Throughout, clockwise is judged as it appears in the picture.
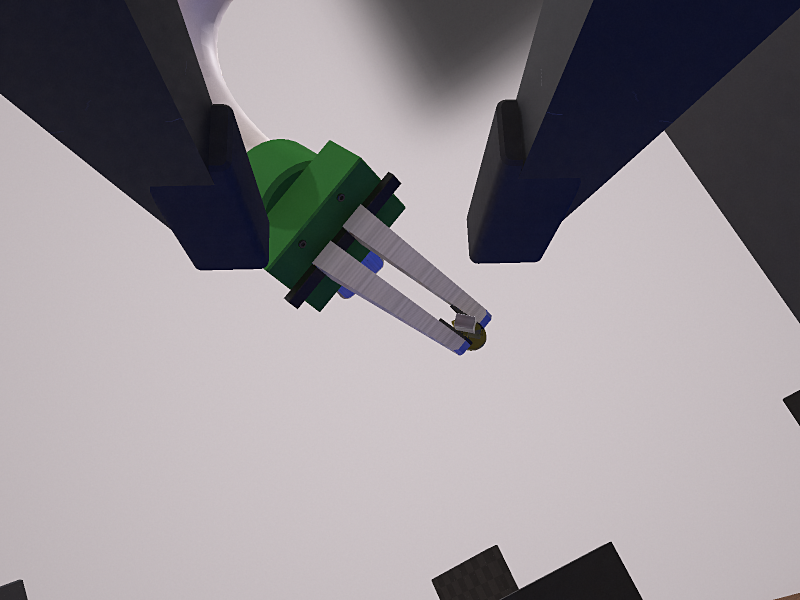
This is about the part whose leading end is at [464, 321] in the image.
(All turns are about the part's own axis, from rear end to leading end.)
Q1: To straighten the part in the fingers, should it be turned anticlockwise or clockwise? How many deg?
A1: clockwise, 27.4°
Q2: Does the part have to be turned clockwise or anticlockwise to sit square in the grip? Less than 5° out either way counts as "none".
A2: clockwise
